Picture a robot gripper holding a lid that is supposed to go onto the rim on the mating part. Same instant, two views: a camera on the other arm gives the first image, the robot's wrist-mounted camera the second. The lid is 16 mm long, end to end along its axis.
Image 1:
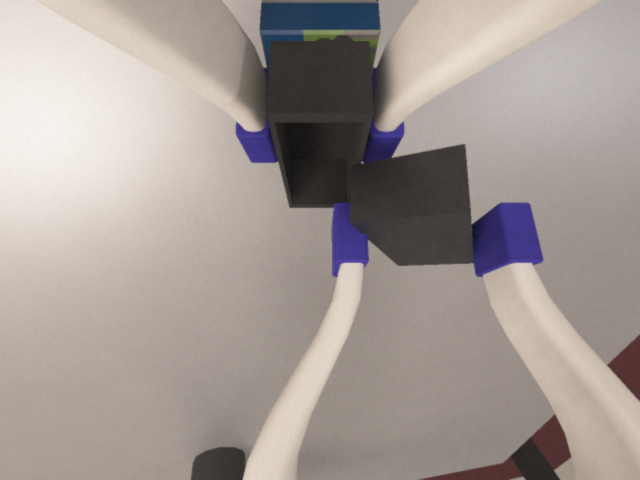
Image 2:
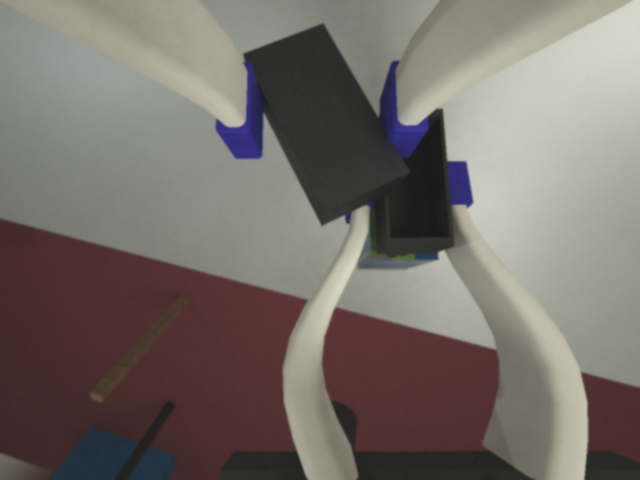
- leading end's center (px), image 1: (421, 198)
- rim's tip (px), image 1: (319, 173)
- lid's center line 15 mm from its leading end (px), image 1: (422, 242)
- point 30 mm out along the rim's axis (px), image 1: (319, 277)
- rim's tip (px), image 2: (416, 174)
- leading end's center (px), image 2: (321, 140)
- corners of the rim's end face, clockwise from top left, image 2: (380, 109), (443, 108), (454, 246), (386, 246)
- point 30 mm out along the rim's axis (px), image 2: (453, 127)
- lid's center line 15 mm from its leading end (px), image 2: (323, 113)
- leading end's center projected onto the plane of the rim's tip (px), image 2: (321, 143)
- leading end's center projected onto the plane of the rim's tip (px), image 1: (420, 192)
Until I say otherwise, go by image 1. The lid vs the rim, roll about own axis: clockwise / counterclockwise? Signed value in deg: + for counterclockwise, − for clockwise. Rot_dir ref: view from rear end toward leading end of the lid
26
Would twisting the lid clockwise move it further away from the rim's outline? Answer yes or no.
No
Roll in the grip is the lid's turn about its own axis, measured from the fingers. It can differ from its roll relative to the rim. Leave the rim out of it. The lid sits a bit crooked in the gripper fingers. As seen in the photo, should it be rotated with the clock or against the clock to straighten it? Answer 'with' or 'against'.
with
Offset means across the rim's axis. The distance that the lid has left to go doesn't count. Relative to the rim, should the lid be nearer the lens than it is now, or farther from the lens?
Nearer
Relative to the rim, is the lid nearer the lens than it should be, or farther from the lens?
Farther
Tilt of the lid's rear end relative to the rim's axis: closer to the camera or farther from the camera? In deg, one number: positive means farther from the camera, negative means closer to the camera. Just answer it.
1
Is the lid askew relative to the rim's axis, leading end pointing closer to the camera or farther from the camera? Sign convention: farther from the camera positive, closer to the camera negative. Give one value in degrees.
-1
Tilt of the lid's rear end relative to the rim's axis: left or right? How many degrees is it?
left, 3 degrees
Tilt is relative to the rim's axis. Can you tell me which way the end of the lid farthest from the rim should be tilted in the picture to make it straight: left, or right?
Right
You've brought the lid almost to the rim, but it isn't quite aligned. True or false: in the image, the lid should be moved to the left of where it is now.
True
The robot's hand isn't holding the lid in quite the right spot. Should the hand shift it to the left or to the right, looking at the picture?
It should shift it to the left.
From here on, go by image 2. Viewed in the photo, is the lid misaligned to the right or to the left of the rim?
Left
